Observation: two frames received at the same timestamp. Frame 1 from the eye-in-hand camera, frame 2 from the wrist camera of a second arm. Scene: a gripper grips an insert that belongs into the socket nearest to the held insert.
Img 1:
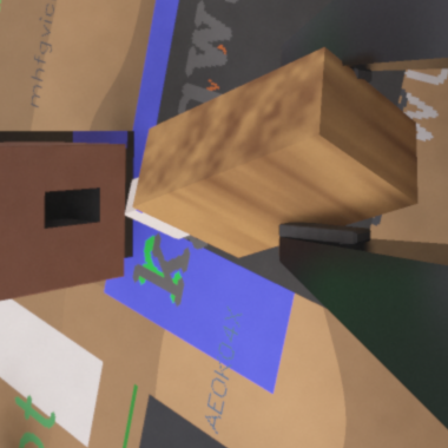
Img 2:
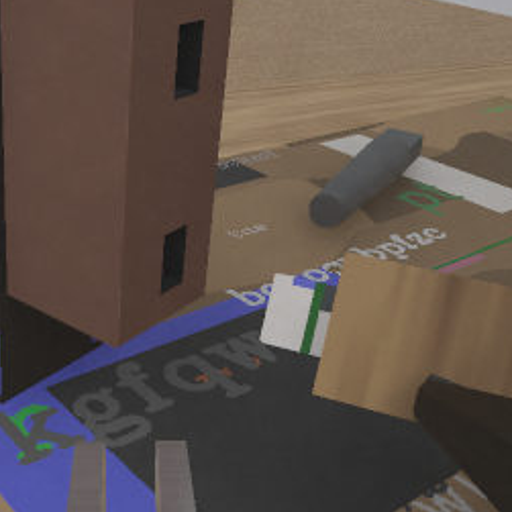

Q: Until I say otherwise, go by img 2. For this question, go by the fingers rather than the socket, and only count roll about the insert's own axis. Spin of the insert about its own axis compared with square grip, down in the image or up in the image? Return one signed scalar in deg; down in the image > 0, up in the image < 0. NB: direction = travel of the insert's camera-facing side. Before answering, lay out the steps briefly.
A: Across its leading end, its midline runs from [262, 339] to [277, 274]
Square in the fingers, that would run from [265, 335] to [274, 278]
So it's rolled about 28° up in the image
So: -28
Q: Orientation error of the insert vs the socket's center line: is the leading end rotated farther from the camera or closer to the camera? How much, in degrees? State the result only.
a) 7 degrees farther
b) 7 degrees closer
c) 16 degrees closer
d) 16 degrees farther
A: c
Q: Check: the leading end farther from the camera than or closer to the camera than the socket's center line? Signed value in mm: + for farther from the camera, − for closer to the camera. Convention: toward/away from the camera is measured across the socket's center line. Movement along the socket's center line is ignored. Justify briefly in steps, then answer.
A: Img 2: leading end at [269, 307], socket at [173, 259]
Img 1: leading end at [153, 210], socket at [73, 207]
Let g be the gap along the axis, d the offset away from img 2's camera, and s the offset downward in img 2
s ≈ 1.6 mm
In img 2 it looks 21.2 mm out along the axis: 0.86 g + 0.51 d = 21.2
In img 1 it looks -1.1 mm across the axis (down is positive): -0.93 d + 0.37 s = -1.1
Solving: g = 23.6 mm, d = 1.8 mm
So: +1.8
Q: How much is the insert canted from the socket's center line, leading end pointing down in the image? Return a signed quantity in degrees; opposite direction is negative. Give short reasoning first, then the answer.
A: Leading end at [269, 307]
30 mm back along its center line: [426, 344]
If it were straight, that would be at [414, 365]
The difference has a component of 24.3 px up in the image
At about 5.47 px/mm, that's 24.3 / 5.47 = 4.4 mm
Its back end leans asin(4.4 / 30) = 8° that way, so its leading end points down in the image
So: +8
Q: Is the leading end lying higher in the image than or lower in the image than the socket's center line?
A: Lower
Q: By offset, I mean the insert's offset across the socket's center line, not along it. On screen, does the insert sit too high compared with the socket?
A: No
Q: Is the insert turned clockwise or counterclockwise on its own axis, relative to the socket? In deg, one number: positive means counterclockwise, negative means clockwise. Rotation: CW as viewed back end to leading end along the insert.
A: -28
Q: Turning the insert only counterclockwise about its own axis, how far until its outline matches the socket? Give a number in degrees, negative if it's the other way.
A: +28
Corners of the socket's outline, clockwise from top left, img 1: [44, 191], [100, 187], [99, 222], [44, 228]
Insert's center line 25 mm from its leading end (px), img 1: [241, 177]
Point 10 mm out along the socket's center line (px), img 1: [102, 210]
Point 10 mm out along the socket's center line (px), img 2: [212, 275]
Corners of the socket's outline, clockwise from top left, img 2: [164, 235], [187, 224], [182, 282], [160, 295]
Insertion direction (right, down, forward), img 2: [-0.77, -0.32, 0.55]
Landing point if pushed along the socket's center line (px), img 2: [174, 268]
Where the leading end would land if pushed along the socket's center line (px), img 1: [82, 203]
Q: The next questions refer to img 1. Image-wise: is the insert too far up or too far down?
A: Too far up
